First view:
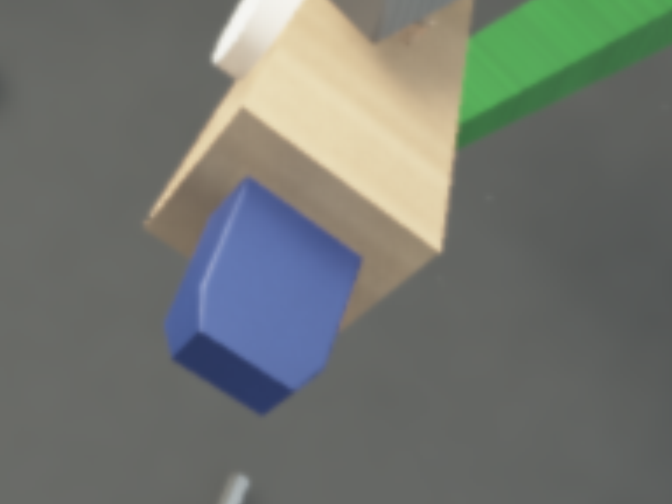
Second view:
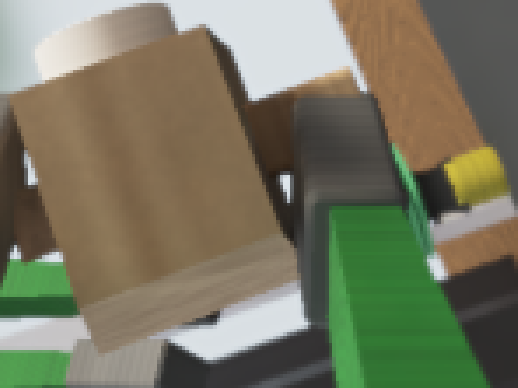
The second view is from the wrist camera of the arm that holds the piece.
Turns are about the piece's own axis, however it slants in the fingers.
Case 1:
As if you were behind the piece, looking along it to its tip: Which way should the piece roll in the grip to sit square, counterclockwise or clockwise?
Clockwise
